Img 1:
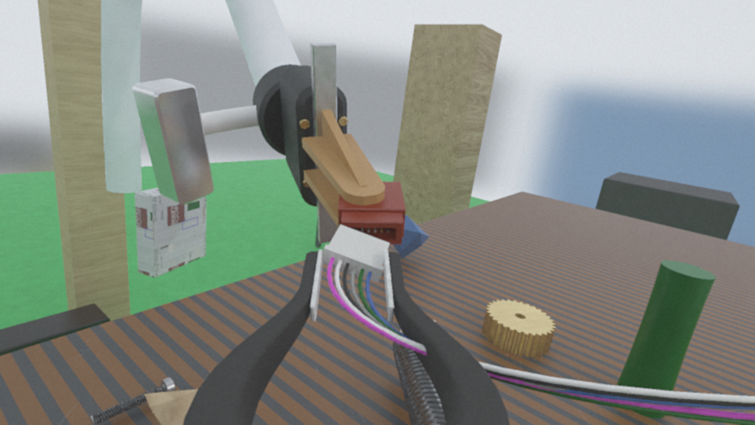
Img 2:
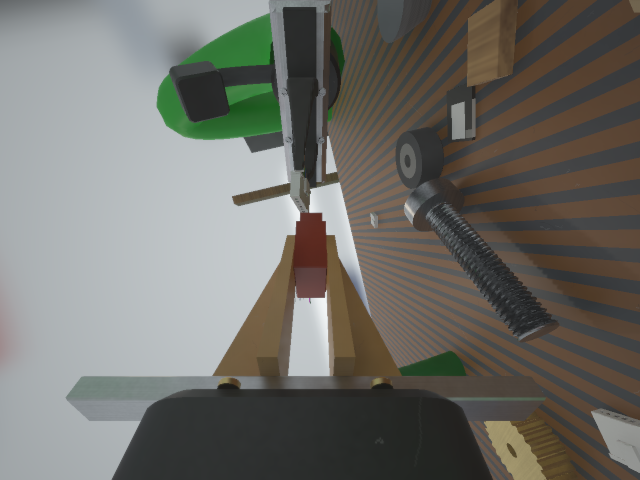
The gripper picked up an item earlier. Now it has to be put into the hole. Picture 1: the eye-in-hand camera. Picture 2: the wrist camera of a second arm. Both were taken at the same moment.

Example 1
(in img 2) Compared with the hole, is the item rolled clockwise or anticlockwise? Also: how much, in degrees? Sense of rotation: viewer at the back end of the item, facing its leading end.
Clockwise, 14.4°
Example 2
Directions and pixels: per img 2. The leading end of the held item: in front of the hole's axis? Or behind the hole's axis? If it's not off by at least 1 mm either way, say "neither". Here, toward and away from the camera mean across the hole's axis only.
In front
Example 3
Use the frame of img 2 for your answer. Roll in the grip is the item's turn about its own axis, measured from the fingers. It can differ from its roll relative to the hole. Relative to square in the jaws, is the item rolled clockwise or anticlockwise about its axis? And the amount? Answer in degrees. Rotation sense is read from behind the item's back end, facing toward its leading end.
Clockwise, 14.3°
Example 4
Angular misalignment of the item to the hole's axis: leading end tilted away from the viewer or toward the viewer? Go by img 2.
Away
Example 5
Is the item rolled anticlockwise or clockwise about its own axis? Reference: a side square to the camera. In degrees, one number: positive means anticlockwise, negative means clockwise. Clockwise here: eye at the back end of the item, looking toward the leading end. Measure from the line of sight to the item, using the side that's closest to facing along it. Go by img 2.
-19.2
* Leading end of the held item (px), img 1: [363, 238]
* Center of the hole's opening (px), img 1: [372, 233]
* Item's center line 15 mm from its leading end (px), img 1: [351, 265]
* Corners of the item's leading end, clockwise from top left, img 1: [340, 224], [389, 242], [385, 253], [337, 235]
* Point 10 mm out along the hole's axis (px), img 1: [372, 248]
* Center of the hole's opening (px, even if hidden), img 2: [311, 228]
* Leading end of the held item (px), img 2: [300, 205]
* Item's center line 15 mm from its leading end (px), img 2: [301, 182]
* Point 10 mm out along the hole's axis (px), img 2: [311, 214]
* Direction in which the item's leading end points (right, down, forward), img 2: [-0.01, 0.92, -0.38]
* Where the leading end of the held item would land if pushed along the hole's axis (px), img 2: [299, 223]
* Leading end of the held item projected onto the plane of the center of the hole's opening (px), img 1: [363, 219]
